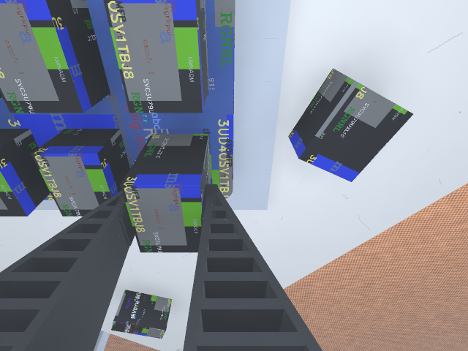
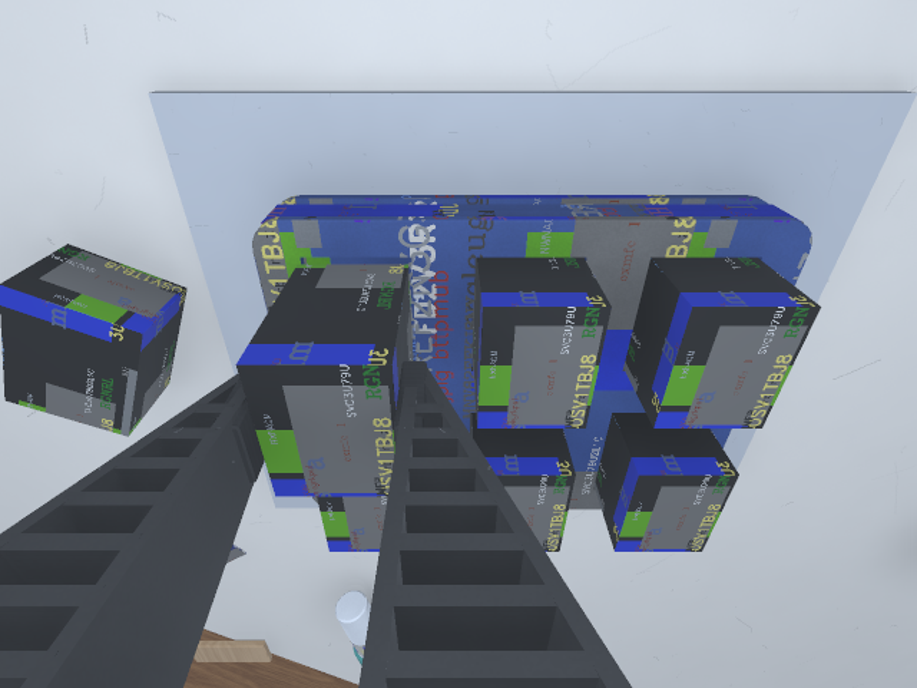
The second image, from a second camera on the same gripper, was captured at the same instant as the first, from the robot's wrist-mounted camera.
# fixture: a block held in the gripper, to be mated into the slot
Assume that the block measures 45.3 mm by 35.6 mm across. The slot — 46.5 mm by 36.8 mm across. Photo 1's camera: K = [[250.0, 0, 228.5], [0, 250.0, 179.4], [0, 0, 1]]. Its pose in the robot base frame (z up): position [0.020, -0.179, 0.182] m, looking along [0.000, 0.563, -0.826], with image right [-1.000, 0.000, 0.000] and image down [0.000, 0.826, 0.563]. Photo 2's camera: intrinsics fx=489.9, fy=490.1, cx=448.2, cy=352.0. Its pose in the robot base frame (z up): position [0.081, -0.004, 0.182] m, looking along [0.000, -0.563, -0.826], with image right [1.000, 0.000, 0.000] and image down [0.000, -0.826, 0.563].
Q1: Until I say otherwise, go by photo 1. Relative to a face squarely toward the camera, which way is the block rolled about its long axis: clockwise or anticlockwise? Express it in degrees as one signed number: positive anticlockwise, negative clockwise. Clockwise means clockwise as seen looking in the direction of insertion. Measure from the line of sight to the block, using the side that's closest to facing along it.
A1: 19.4
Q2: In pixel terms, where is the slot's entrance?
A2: [184, 160]
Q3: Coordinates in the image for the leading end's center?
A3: [183, 164]
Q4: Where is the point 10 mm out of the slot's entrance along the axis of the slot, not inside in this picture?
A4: [182, 167]
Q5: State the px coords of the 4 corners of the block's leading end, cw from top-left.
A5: [151, 133], [208, 133], [211, 191], [162, 191]
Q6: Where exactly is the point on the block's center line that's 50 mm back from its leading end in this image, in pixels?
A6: [169, 215]
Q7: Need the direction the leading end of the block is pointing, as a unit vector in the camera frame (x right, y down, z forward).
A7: [0.00, -0.56, 0.83]
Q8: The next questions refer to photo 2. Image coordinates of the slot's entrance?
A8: [362, 318]
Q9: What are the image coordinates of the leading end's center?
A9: [360, 324]
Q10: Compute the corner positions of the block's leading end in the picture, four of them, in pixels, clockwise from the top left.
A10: [297, 264], [408, 264], [414, 376], [318, 376]
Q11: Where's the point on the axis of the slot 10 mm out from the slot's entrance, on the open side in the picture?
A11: [358, 333]
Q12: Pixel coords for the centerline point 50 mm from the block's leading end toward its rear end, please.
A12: [331, 423]
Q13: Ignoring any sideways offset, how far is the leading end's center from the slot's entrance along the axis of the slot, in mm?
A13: 5.3 mm
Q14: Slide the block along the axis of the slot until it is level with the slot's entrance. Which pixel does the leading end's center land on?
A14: [362, 317]
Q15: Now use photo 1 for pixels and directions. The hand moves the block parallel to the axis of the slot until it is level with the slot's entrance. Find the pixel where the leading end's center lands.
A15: [184, 161]
